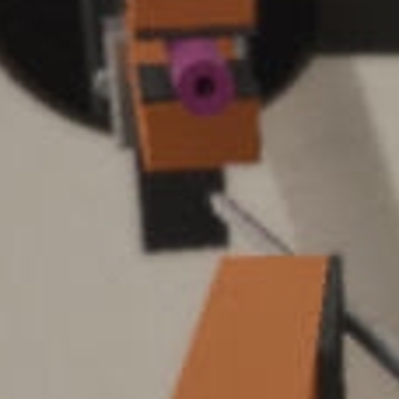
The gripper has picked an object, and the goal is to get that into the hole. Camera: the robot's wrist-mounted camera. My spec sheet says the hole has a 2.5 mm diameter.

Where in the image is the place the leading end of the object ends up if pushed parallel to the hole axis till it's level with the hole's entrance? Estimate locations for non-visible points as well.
(200, 153)
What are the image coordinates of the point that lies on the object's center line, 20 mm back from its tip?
(281, 256)
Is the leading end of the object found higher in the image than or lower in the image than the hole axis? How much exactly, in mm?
lower, 7.0 mm
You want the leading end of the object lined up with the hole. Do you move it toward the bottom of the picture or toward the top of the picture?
up
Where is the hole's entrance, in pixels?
(205, 88)
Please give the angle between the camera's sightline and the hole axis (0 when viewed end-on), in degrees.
13°
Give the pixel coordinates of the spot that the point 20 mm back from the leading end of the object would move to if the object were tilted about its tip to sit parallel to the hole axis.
(233, 260)
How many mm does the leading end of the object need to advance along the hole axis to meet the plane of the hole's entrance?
Unclear from nearly end-on: probably 9 to 26 mm. A side view would help.
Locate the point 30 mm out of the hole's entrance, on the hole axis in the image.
(232, 161)
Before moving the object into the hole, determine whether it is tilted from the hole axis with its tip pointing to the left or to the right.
left
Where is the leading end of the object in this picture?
(213, 195)
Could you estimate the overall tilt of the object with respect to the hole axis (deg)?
12°
